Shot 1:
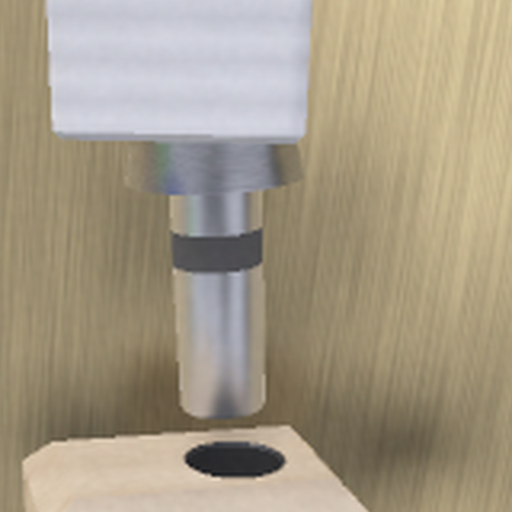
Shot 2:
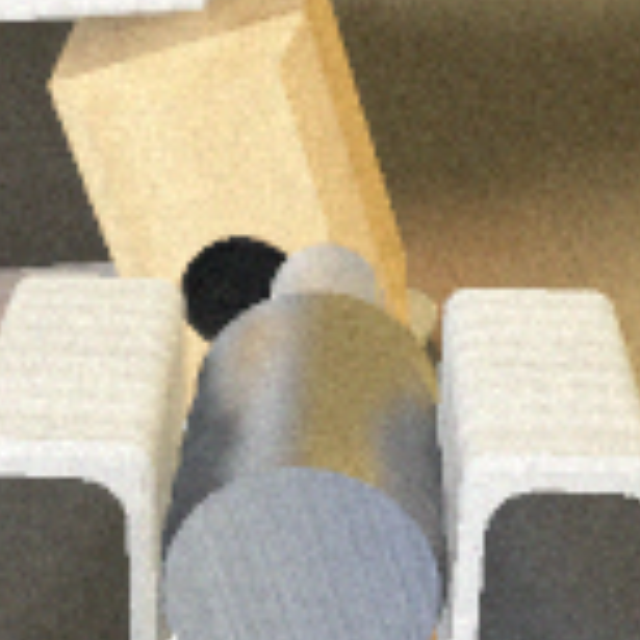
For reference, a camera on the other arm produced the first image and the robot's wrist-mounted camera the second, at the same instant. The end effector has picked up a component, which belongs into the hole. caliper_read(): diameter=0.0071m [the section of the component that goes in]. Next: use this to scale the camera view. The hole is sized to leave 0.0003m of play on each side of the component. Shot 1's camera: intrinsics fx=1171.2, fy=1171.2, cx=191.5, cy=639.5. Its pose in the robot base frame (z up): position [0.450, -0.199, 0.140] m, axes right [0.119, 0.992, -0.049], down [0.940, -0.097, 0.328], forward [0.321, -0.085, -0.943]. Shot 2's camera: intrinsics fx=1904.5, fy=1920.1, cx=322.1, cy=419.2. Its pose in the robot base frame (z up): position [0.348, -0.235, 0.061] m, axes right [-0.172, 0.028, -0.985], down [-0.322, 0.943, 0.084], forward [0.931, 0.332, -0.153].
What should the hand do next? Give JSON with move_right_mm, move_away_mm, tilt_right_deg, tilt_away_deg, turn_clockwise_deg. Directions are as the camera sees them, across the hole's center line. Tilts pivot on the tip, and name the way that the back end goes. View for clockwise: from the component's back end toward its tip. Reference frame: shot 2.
{"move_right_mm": -5.5, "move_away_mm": 1.6, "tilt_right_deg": 1, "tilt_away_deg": 3, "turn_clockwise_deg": 0}
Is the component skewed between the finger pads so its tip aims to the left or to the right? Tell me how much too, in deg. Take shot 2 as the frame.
right, 1.2°
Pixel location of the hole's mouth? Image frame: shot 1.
(234,459)
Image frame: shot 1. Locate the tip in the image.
(223,404)
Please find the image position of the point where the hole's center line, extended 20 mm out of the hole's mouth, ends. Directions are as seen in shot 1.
(244,197)
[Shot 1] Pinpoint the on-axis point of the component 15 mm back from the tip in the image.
(216,218)
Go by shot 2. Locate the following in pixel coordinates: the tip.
(326,295)
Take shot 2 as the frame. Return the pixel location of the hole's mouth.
(242,295)
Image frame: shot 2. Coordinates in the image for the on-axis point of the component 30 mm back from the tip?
(308,506)
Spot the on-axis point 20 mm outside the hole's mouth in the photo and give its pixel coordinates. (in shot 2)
(224,440)
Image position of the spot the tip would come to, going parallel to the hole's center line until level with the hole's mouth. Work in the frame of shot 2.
(327,278)
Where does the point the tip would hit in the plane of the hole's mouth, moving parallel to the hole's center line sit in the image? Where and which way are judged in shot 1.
(222,434)
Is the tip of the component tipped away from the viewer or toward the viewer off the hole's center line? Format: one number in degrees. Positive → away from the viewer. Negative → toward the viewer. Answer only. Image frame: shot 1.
1.1
